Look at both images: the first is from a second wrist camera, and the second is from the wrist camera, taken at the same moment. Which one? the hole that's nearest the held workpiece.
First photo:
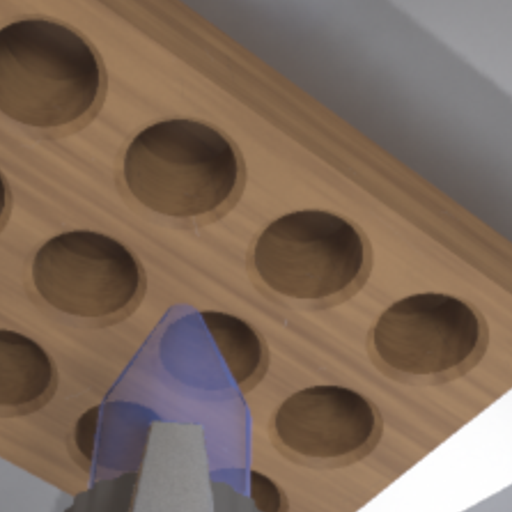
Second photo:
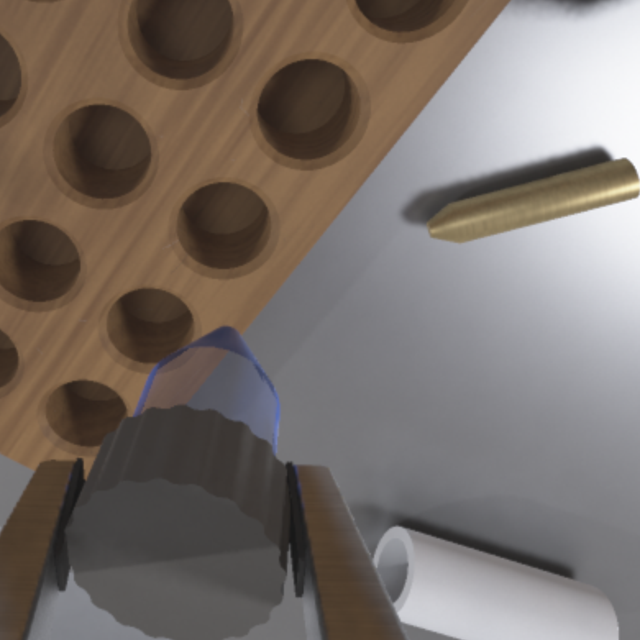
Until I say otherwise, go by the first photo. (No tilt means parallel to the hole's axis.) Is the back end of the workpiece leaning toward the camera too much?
No

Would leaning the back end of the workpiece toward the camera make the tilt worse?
No

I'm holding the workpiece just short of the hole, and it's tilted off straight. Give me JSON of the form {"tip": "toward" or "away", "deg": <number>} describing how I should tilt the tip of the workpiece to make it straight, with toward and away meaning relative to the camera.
{"tip": "away", "deg": 8}

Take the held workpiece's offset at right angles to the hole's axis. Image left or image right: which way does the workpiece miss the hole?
Image right

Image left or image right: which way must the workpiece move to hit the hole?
Image left
